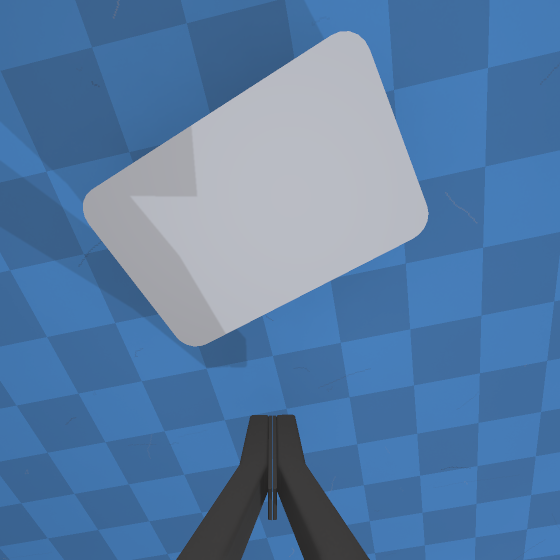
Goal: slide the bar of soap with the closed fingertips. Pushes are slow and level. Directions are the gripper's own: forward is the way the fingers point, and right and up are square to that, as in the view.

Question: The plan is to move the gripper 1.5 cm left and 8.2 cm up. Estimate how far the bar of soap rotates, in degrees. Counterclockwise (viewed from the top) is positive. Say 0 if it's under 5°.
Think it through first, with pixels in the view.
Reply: The push goes from (272, 429) to (219, 211).
In the view, it goes mostly up.
The center of mass is at (260, 209).
The push's line passes left of the center of mass.
Pushing up, left of the center of mass, turns it clockwise.
Answer: -36
